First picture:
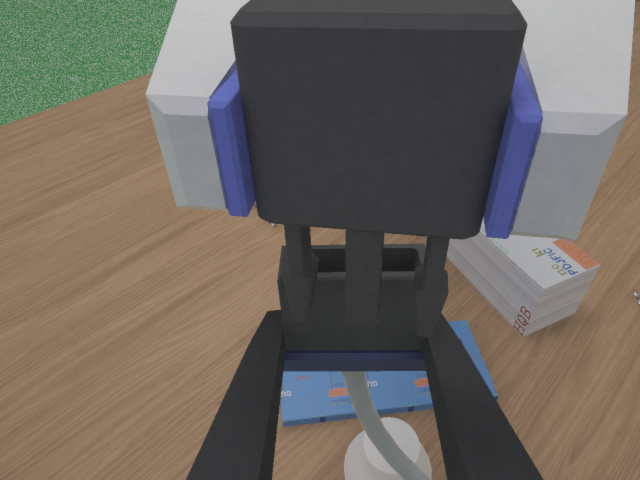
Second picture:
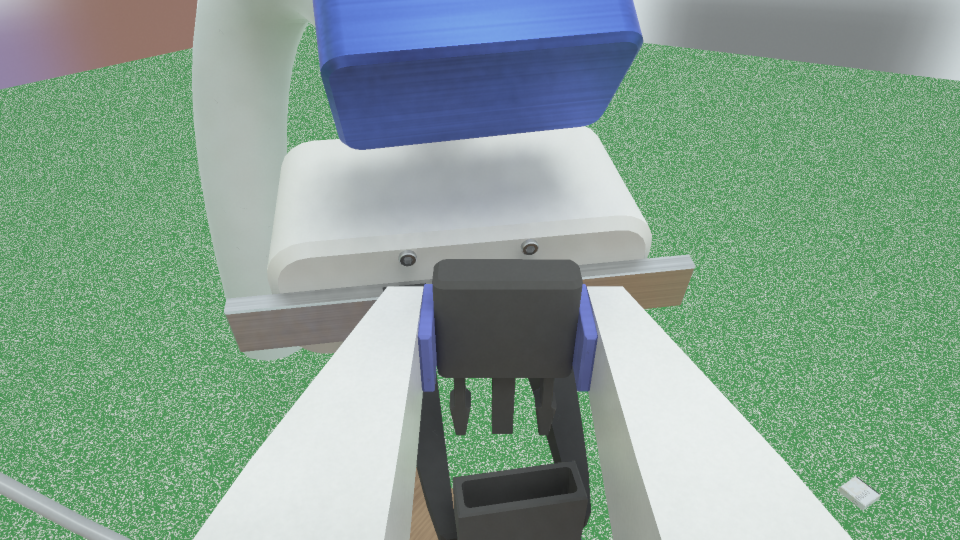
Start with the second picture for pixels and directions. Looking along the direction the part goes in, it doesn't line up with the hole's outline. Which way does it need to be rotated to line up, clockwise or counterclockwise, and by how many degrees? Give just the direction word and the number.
counterclockwise 9
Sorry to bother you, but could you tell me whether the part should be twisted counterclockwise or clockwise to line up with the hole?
Counterclockwise
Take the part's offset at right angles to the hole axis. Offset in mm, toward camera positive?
-13.4 mm
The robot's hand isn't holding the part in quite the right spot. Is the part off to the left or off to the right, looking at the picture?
It's off to the left.
